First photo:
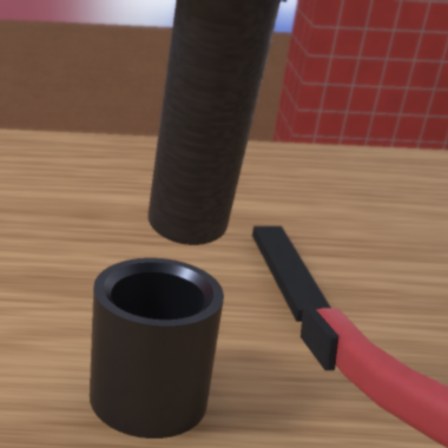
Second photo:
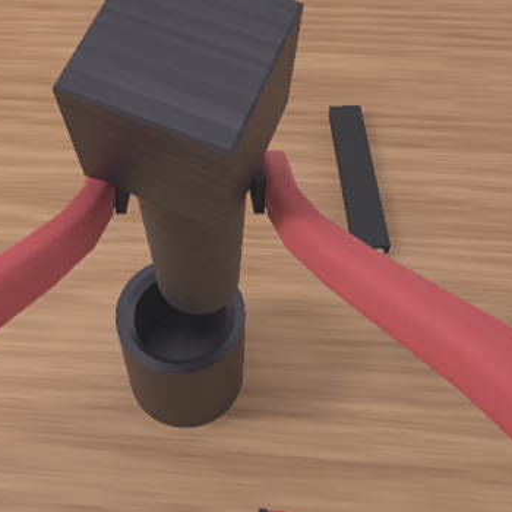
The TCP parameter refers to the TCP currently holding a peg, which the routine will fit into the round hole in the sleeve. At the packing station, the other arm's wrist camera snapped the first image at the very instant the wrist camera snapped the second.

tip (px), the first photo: (187, 218)
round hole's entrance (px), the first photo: (158, 289)
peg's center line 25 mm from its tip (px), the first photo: (203, 131)
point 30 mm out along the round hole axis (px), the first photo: (168, 183)
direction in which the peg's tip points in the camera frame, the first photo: [-0.05, 0.68, 0.73]
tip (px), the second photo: (198, 273)
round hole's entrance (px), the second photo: (180, 312)
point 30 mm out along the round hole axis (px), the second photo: (173, 250)
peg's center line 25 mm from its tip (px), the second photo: (195, 237)
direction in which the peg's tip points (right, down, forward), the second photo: [0.03, 0.44, 0.90]
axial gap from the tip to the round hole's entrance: 0.0214 m
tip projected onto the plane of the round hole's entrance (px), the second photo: (200, 315)
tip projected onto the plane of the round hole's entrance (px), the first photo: (179, 291)
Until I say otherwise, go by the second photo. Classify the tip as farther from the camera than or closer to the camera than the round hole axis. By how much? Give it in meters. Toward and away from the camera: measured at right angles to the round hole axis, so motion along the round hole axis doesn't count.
0.0016 m closer
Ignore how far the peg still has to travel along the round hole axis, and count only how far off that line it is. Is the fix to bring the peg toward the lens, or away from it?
Away from the lens, 1.6 mm.
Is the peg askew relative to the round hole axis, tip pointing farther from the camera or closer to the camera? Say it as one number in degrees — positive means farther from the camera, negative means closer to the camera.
13
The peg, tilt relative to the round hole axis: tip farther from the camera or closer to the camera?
farther
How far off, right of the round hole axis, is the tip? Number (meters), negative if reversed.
0.0053
